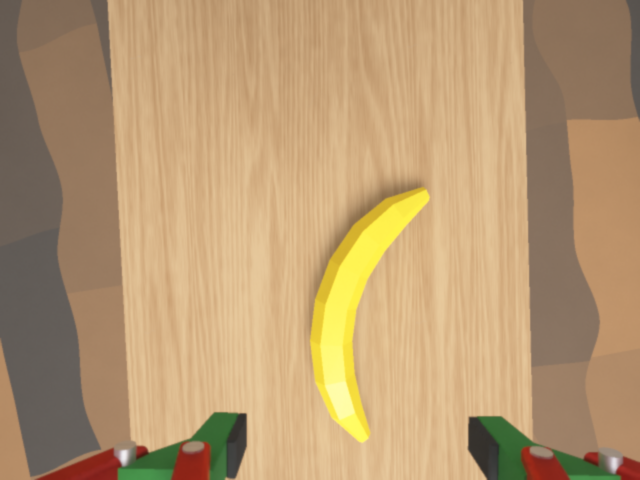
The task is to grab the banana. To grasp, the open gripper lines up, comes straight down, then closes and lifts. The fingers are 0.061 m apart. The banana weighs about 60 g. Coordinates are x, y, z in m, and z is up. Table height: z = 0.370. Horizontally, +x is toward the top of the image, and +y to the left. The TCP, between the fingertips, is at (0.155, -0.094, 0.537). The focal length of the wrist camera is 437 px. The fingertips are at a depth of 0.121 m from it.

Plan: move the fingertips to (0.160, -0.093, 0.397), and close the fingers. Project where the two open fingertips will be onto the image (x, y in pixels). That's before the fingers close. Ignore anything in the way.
(286, 311) and (388, 312)

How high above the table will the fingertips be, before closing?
0.027 m

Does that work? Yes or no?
No

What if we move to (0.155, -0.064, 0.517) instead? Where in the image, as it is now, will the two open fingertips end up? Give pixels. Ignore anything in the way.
(165, 400) and (353, 402)

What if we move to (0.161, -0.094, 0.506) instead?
(262, 371) and (438, 373)

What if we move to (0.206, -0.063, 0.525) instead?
(151, 244) and (352, 247)
